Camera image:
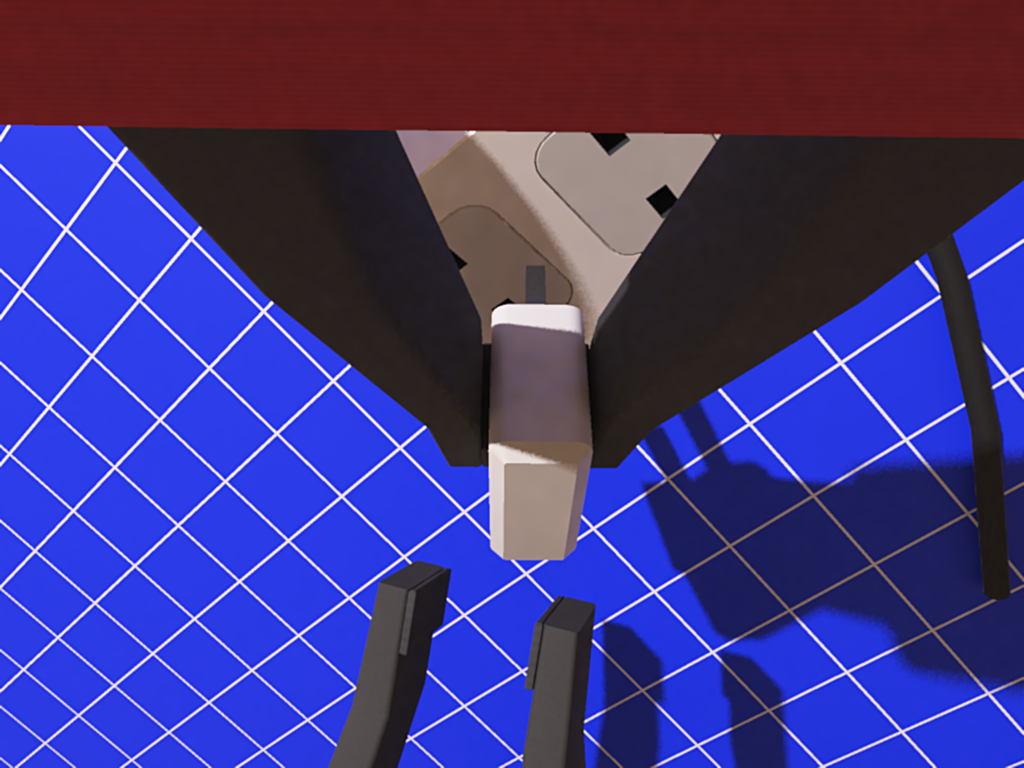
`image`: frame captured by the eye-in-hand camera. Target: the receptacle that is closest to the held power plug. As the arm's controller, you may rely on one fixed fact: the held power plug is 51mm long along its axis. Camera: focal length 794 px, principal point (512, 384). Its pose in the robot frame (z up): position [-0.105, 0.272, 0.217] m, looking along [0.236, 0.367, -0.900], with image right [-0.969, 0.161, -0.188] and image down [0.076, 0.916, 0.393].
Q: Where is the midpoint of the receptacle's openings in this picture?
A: (479, 287)

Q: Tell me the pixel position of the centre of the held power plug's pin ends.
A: (533, 309)

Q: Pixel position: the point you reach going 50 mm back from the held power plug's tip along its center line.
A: (536, 511)

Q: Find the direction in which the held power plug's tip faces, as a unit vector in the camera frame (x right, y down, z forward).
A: [0.00, -0.80, 0.60]

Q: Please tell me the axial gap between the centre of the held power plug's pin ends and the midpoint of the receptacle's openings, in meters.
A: 0.0114 m

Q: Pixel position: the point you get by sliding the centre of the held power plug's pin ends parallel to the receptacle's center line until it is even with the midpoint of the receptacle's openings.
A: (524, 277)

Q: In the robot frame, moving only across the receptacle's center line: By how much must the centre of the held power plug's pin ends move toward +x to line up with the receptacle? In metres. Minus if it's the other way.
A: 0.0104

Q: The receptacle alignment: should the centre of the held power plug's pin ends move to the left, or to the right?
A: left

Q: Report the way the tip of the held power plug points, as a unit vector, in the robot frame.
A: [0.08, -0.51, -0.86]

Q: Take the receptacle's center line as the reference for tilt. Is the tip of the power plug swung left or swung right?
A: It's swung right.

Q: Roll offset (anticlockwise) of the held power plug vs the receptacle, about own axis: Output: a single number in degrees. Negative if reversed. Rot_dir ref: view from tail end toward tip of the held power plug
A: -39

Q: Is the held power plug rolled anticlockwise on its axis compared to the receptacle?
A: no

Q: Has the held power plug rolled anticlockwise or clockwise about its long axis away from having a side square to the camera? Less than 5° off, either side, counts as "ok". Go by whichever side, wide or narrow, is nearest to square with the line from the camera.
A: ok

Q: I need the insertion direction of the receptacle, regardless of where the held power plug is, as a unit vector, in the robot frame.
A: [0.25, -0.45, -0.86]

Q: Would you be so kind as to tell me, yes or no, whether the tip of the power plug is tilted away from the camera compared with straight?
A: No

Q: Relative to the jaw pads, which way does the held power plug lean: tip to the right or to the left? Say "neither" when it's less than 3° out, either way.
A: neither
